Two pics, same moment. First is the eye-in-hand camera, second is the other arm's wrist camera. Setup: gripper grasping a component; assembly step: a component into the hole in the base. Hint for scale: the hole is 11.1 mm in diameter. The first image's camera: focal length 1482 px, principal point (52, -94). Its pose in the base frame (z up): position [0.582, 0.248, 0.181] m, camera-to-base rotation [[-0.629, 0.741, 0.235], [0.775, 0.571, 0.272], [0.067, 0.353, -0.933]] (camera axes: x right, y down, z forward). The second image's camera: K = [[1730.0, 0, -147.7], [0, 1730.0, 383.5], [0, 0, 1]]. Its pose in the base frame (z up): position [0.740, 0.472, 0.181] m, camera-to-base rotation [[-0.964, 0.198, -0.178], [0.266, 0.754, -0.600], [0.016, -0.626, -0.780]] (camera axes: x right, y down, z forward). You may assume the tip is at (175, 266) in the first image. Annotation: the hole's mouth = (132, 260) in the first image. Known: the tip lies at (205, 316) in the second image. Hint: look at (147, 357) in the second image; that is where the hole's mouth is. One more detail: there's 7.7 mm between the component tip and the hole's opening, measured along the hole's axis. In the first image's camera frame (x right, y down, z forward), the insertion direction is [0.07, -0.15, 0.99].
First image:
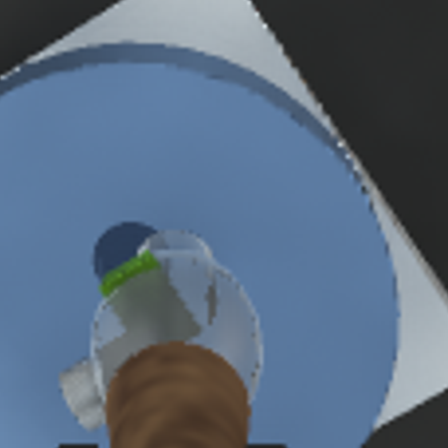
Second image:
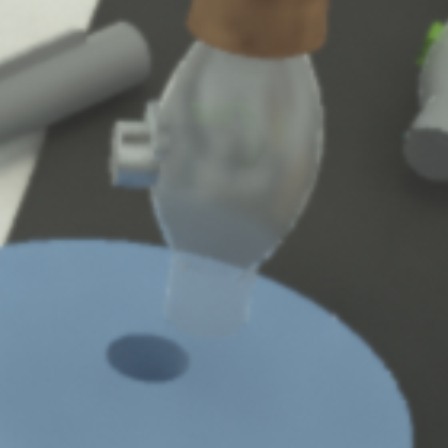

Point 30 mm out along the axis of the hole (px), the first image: (126, 355)
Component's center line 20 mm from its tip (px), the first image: (176, 330)
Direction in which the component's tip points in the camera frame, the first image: [0.07, -0.15, 0.99]
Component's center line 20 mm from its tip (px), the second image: (228, 181)
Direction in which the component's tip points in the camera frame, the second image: [-0.02, 0.80, 0.60]
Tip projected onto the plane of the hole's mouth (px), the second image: (196, 364)
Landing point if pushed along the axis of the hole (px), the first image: (174, 244)
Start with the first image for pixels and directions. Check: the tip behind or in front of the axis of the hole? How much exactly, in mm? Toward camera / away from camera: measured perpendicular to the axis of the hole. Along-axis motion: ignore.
2 mm in front
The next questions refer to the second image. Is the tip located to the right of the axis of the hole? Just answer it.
Yes
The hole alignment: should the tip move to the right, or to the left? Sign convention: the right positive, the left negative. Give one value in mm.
-6
